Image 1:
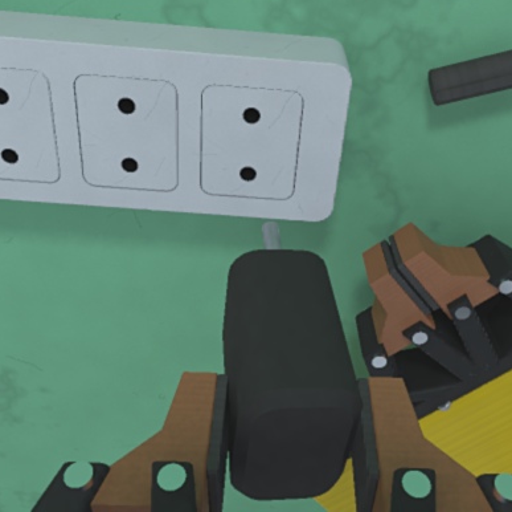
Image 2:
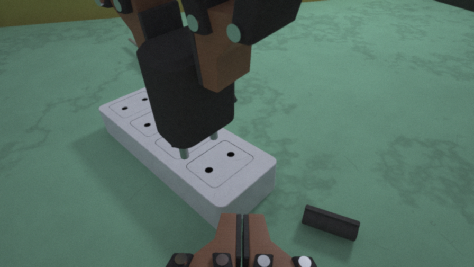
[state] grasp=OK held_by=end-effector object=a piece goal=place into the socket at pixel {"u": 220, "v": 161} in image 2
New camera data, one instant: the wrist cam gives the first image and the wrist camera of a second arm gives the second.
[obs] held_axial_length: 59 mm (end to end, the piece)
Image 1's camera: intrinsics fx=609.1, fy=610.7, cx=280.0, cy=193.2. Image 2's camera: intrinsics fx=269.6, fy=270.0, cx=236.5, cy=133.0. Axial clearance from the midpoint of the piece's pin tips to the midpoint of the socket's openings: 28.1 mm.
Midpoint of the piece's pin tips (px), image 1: (265, 254)
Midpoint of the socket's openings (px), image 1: (249, 145)
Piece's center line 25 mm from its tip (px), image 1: (276, 324)
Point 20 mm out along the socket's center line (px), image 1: (245, 179)
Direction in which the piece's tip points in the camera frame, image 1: [-0.12, -0.57, 0.81]
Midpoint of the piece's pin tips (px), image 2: (199, 147)
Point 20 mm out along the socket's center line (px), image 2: (217, 137)
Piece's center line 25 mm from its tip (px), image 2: (195, 110)
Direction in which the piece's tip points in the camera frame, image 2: [-0.02, 0.70, 0.72]
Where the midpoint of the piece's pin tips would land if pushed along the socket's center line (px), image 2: (205, 183)
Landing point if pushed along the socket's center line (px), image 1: (268, 199)

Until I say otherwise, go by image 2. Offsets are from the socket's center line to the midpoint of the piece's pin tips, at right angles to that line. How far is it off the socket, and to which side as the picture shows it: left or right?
10.4 mm to the left

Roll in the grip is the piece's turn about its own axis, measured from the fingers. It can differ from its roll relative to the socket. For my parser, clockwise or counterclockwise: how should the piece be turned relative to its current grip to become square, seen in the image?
counterclockwise

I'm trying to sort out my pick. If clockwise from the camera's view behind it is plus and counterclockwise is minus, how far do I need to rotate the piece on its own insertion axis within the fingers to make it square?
-5°

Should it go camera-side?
No.

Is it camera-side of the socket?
Yes.

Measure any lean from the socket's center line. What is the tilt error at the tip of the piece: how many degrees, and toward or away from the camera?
8° away from the camera

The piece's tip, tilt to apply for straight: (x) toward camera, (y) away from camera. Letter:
x

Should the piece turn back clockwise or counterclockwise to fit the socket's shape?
counterclockwise

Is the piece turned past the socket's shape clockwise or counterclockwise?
clockwise
